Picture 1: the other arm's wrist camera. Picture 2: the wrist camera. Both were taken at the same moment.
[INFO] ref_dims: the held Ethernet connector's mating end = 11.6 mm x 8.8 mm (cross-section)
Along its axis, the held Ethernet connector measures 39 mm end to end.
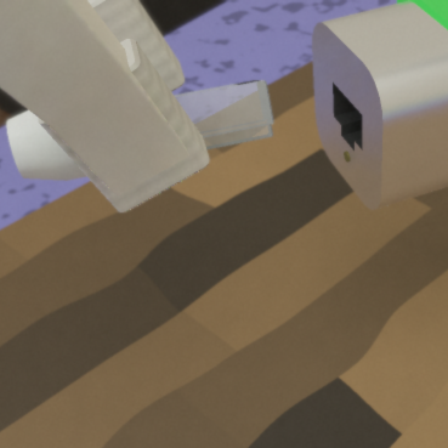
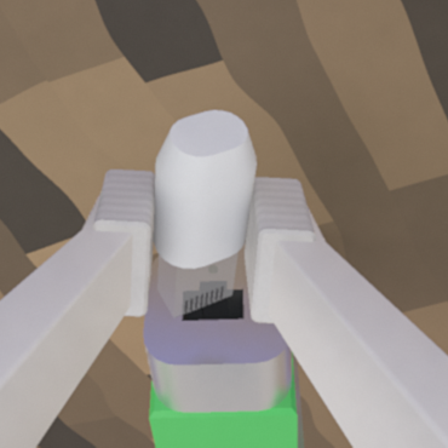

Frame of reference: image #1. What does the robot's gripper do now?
Tilt the held Ethernet connector's back end 4.1° toward the bottom of the picture and 6.7° toward the viewer, pivoting on its tip. Turn it 28.2° clockwise, as seen from its back end. Shift the held Ethernet connector 5.9 mm toward the bottom of the picture and 6.5 mm away from the viewer. Then push it straight in.
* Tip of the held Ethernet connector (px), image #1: (264, 100)
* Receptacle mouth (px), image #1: (347, 115)
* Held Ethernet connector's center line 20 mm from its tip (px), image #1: (140, 124)
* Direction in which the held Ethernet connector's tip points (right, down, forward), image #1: [0.96, -0.22, 0.15]
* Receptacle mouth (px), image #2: (212, 304)
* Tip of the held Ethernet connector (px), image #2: (194, 293)
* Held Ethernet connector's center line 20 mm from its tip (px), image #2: (201, 217)
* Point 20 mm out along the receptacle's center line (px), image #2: (205, 238)
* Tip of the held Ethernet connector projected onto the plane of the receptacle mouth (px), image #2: (201, 342)
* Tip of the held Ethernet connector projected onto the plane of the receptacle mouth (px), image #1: (352, 77)
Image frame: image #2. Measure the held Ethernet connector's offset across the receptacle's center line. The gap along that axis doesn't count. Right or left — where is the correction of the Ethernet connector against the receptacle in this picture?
Right
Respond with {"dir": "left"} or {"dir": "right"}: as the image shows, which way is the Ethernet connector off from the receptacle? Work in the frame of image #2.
{"dir": "left"}
